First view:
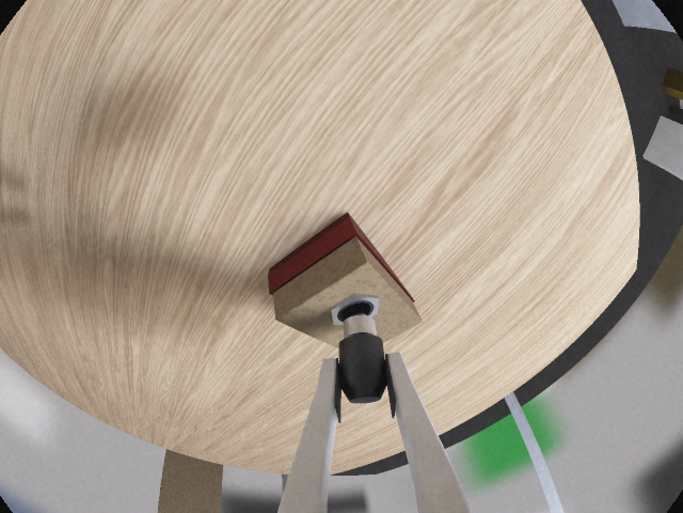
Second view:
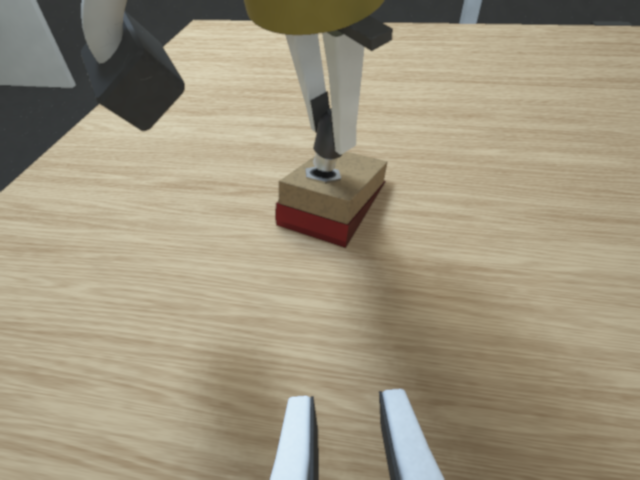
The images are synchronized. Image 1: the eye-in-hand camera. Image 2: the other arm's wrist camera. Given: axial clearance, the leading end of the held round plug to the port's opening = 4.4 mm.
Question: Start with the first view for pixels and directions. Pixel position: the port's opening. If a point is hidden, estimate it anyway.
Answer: [355, 312]
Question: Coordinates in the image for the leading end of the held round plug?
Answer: [358, 319]
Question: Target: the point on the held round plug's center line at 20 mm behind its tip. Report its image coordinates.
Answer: [361, 355]
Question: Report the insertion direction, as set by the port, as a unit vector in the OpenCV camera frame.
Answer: [-0.24, -0.70, 0.67]
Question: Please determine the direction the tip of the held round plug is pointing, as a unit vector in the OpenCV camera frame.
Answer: [-0.03, -0.74, 0.67]
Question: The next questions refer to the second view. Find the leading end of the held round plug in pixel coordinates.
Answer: [323, 167]
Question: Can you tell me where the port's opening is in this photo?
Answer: [323, 173]
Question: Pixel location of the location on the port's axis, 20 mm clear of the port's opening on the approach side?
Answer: [325, 146]
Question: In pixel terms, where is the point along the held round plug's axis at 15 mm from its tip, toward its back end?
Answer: [328, 149]
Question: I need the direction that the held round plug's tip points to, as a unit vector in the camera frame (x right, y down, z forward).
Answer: [-0.20, 0.71, 0.68]
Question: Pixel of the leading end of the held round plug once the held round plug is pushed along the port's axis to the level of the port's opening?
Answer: [322, 173]
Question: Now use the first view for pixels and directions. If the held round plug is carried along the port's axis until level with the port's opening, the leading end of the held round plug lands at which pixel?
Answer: [356, 312]
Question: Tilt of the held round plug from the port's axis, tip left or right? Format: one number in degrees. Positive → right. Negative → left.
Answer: 12
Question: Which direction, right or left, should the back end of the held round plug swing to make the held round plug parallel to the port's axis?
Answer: Right
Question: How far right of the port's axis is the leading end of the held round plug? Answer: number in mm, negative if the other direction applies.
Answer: 0
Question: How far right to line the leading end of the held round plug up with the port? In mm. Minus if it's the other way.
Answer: 0
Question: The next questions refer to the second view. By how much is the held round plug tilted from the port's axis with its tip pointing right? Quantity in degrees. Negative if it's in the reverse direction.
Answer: -8
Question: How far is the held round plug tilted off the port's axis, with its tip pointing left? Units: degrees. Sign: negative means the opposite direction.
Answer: 8
